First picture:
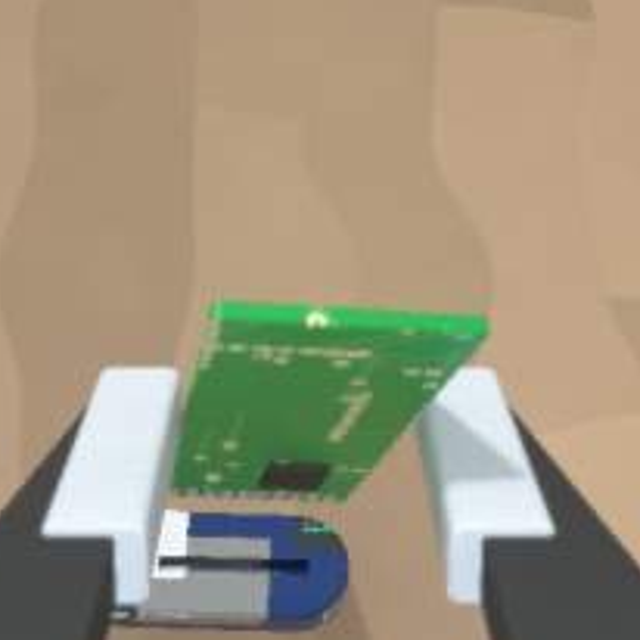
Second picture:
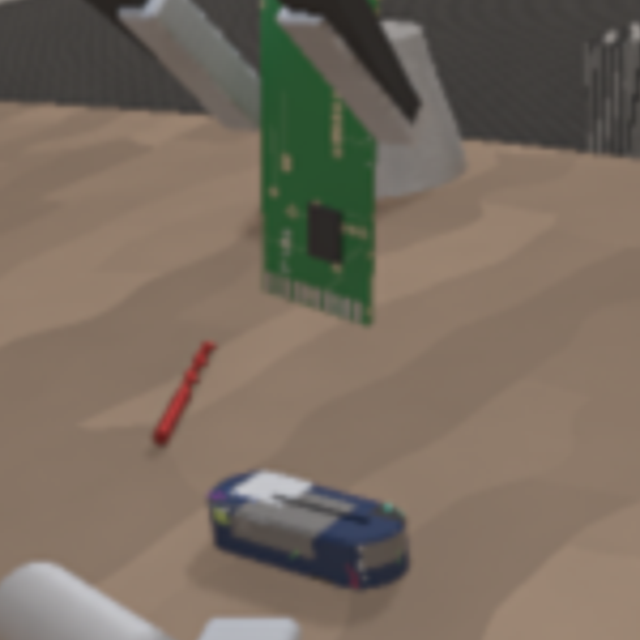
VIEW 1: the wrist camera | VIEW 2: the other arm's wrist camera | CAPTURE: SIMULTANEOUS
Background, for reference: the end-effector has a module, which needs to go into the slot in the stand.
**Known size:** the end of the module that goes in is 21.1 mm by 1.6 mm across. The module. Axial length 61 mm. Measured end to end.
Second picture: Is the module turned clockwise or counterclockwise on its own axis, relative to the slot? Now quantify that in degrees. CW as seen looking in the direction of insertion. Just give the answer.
counterclockwise, 2°
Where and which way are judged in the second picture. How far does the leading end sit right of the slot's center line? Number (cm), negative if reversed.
+0.31
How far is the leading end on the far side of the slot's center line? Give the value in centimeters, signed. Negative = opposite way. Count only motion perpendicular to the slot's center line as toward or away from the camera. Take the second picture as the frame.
-0.29
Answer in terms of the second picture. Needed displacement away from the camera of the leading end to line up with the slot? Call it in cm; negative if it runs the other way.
+0.29
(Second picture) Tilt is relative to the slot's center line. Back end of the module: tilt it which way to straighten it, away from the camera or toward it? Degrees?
Away from the camera, 8°
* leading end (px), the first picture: (254, 492)
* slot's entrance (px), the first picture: (233, 564)
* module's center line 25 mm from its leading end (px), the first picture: (284, 438)
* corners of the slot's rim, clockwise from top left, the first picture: (158, 555), (309, 559), (308, 574), (157, 570)
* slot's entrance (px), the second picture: (319, 508)
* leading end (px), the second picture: (317, 307)
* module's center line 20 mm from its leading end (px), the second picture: (317, 195)
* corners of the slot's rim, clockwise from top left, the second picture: (268, 498), (276, 493), (373, 519), (365, 525)
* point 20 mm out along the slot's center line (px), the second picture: (308, 402)
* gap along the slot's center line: 3.76 cm
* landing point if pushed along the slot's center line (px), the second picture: (338, 514)
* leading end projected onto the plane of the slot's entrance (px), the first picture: (262, 566)
